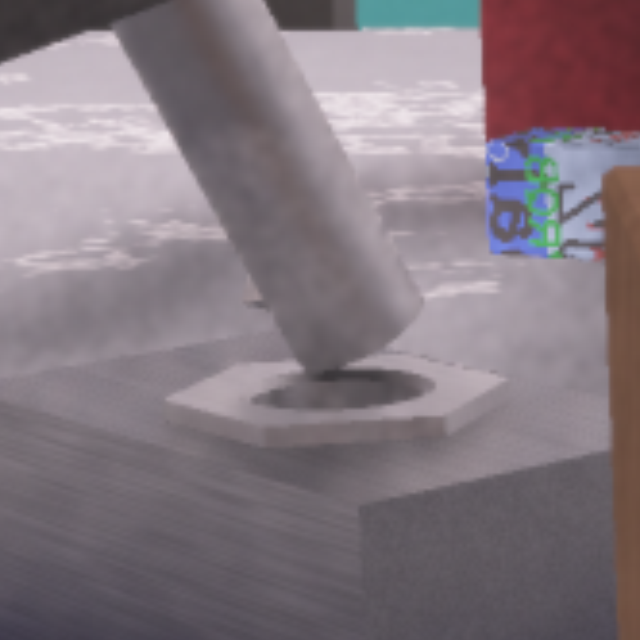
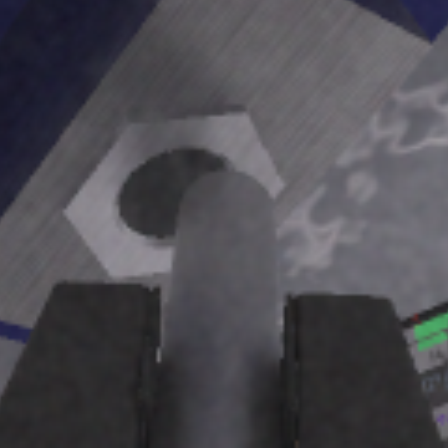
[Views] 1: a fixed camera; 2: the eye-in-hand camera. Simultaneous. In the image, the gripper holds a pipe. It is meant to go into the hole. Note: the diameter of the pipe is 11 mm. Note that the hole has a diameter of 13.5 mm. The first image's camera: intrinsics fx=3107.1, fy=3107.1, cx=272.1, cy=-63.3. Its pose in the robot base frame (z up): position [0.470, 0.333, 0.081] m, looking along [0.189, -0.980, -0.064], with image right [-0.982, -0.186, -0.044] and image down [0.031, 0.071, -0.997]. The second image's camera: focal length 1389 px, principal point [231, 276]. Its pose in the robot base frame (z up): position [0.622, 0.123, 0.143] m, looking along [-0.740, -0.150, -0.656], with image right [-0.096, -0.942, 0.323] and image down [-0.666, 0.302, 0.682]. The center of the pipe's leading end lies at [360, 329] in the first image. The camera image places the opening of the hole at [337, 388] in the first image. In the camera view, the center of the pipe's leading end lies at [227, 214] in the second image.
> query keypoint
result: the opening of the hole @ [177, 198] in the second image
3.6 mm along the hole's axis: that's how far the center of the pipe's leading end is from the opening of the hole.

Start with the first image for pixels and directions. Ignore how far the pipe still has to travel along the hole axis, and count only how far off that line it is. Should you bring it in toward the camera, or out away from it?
In toward the camera
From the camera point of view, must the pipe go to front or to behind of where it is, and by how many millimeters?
To front, 4 mm
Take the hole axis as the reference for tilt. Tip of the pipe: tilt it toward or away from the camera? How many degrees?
Toward, 14°
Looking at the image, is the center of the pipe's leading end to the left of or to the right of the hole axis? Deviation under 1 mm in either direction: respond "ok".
right
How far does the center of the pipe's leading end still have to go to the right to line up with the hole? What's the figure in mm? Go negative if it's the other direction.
-2
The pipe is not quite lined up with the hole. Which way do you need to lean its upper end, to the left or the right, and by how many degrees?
To the right, 24°
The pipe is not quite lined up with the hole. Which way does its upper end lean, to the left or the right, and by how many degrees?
To the left, 24°
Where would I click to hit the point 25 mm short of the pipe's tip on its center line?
[211, 58]
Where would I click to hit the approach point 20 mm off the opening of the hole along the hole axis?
[326, 128]
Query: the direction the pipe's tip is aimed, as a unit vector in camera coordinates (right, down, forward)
[0.46, 0.85, 0.26]
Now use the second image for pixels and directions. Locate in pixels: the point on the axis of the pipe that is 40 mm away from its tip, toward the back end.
[218, 398]
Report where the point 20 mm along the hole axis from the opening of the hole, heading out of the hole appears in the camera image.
[233, 322]
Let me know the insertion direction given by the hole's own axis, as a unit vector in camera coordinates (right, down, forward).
[-0.32, -0.68, 0.66]
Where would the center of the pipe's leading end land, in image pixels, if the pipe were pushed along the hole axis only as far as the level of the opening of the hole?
[216, 194]
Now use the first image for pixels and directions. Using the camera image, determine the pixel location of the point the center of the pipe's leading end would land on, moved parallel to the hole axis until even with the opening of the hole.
[362, 375]
